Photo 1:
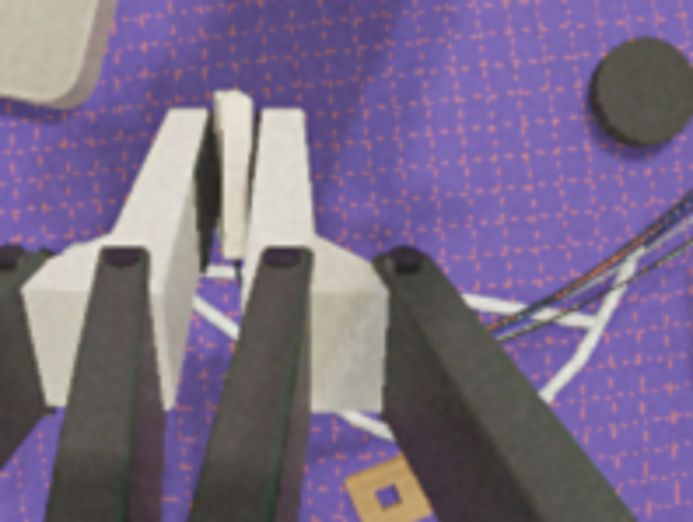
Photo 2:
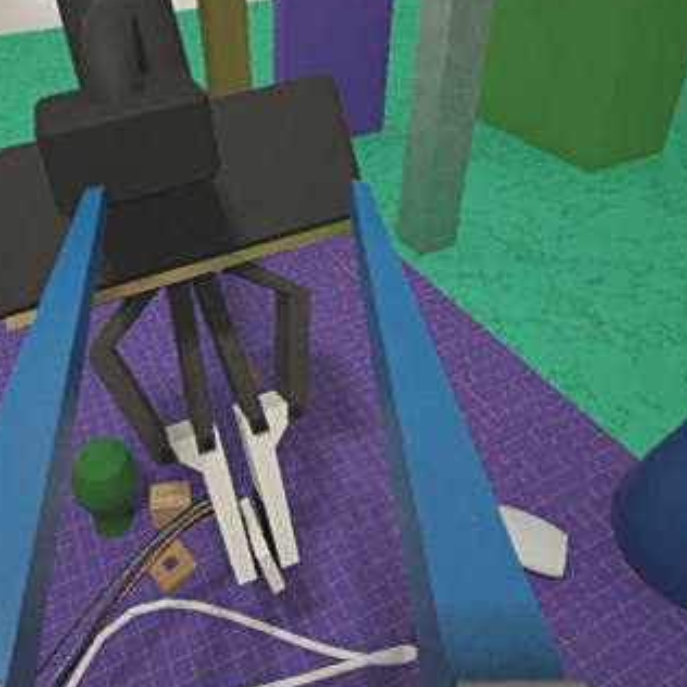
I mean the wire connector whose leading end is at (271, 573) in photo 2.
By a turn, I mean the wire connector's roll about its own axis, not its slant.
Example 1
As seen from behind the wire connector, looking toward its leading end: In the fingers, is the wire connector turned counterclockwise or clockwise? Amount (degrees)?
clockwise, 10°

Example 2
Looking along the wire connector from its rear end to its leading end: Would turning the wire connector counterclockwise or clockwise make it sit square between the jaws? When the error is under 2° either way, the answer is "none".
counterclockwise

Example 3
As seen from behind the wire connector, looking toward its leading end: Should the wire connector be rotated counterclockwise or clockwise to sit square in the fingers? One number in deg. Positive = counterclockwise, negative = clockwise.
10

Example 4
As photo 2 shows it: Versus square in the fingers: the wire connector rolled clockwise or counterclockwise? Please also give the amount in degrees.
counterclockwise, 10°
